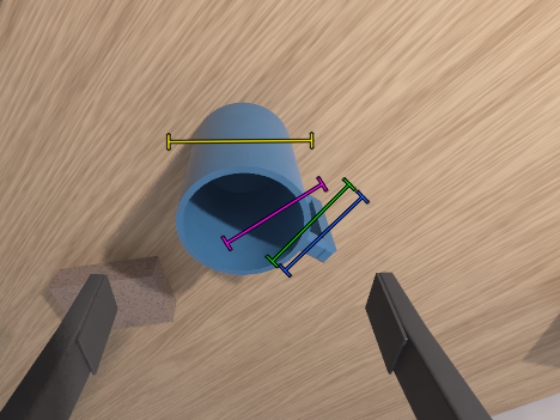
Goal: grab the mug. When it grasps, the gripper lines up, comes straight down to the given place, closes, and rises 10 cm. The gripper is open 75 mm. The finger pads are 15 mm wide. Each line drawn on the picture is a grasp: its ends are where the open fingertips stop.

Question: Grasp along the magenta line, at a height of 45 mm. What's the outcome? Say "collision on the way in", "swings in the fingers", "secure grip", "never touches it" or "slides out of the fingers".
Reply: secure grip
